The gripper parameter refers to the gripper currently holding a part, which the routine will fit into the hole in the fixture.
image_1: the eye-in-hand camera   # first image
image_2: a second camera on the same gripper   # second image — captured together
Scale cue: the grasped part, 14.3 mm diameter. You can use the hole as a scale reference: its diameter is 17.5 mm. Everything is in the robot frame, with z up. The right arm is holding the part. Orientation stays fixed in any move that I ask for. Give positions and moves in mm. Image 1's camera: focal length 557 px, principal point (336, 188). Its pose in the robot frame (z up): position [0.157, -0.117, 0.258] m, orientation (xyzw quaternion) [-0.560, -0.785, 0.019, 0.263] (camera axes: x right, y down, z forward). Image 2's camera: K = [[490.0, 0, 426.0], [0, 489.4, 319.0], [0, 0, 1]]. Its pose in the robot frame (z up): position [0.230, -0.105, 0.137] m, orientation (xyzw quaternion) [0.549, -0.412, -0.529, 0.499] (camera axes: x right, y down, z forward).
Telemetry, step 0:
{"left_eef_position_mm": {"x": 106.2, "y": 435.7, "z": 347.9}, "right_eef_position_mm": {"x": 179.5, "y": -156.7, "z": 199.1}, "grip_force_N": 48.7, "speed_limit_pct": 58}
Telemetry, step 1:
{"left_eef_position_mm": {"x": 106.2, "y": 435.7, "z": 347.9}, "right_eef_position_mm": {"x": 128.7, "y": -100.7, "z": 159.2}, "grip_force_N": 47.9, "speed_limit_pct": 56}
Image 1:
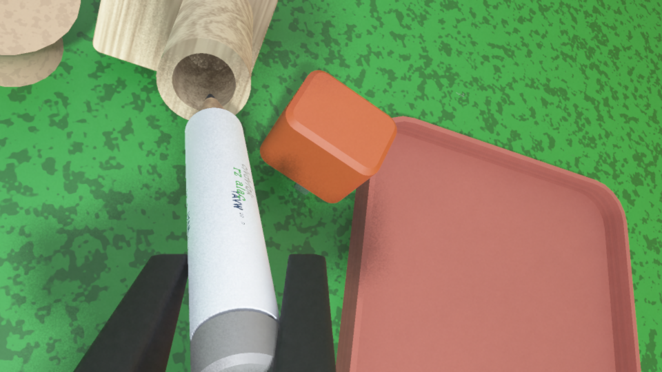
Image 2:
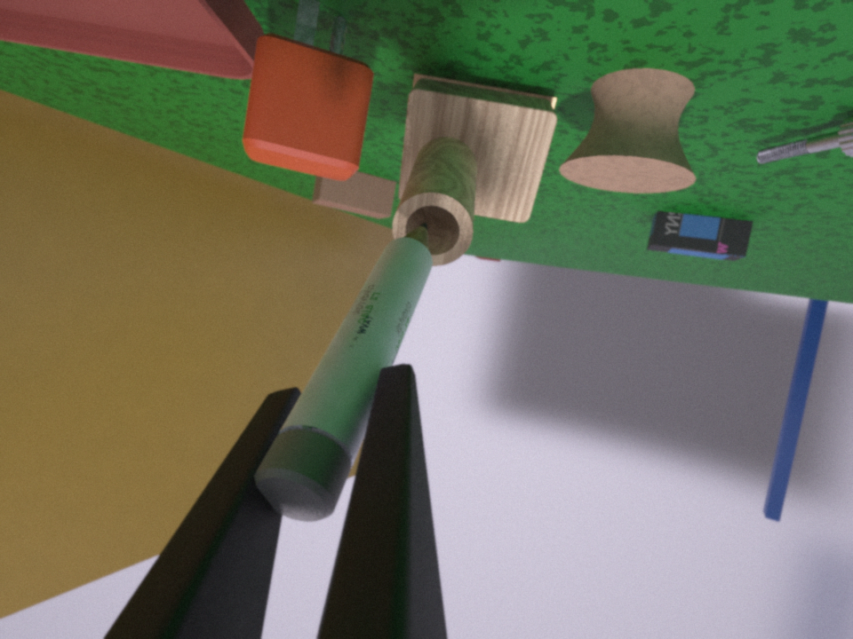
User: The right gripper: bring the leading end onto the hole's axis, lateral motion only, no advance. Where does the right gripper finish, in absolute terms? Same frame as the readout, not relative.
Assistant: {"x": 127.5, "y": -103.4, "z": 161.4}
